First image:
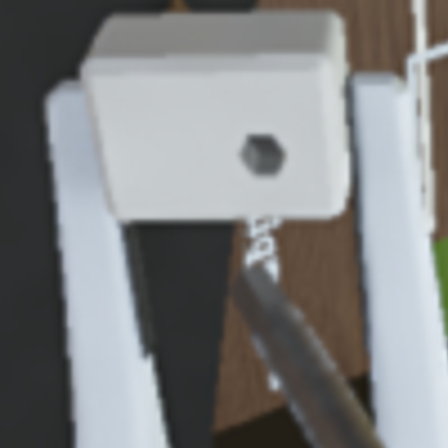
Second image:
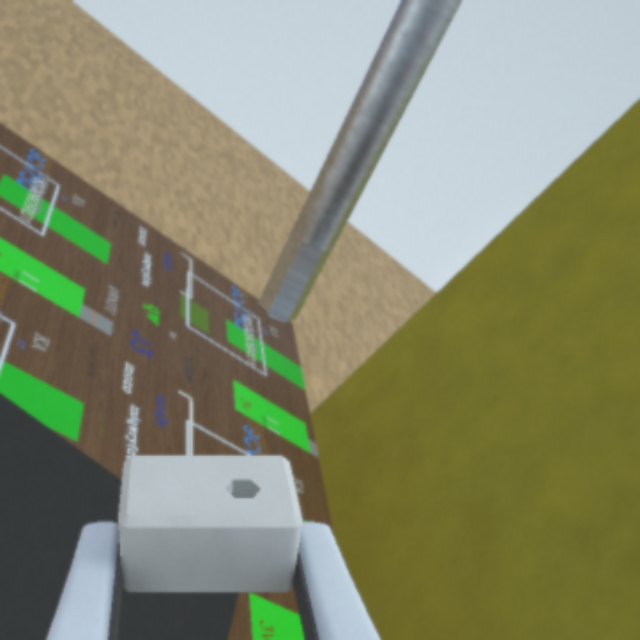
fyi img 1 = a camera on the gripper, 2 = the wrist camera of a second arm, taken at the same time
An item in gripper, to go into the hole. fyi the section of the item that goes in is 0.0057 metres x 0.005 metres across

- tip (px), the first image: (253, 288)
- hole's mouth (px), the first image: (263, 155)
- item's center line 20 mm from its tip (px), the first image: (304, 371)
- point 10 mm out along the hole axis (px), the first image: (253, 190)
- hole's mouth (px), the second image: (242, 488)
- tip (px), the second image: (275, 313)
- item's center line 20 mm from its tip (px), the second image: (353, 157)
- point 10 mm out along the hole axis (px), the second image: (247, 437)
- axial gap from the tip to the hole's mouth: 31 mm
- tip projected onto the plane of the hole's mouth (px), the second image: (257, 495)
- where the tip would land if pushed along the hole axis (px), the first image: (283, 170)
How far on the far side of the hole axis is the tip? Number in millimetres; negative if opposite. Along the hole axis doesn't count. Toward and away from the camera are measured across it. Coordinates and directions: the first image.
1
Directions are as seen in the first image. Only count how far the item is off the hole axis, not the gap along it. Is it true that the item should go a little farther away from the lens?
No
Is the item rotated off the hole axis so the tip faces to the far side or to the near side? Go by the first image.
far side
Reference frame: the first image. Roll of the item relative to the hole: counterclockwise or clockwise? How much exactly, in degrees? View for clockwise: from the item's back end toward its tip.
6 degrees clockwise
